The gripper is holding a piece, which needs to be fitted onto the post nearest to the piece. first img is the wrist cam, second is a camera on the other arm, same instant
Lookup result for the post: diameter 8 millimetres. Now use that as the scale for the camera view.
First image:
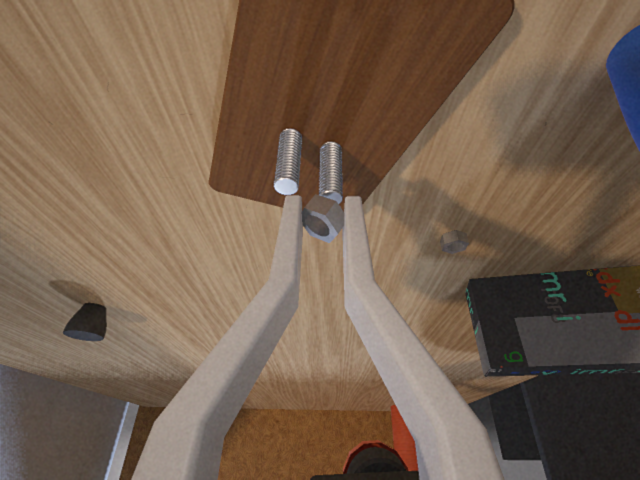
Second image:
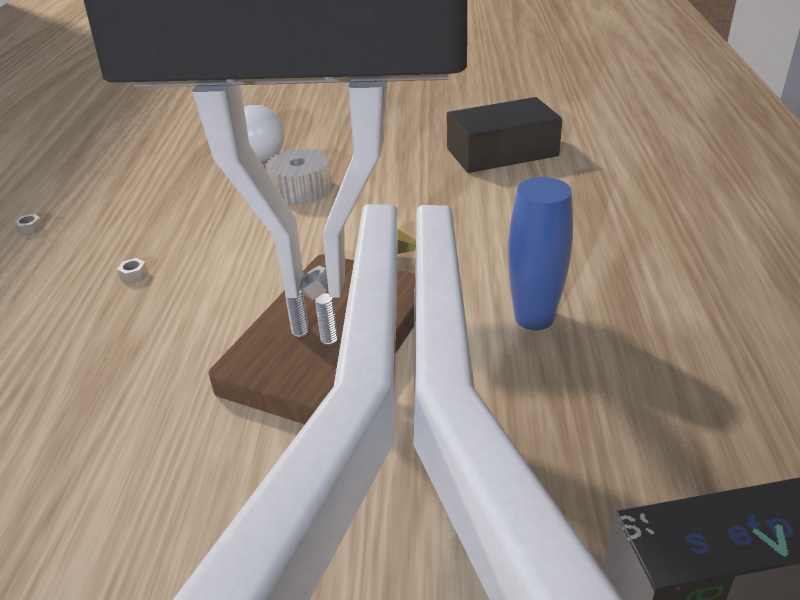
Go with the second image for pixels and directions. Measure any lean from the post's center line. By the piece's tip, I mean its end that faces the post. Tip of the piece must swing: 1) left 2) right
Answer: 1
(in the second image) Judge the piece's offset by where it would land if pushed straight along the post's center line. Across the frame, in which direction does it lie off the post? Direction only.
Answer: left
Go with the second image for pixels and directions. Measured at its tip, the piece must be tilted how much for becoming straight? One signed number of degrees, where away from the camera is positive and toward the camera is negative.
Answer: +10°
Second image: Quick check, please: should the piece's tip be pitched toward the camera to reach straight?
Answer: No
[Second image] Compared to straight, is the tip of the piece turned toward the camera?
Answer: Yes
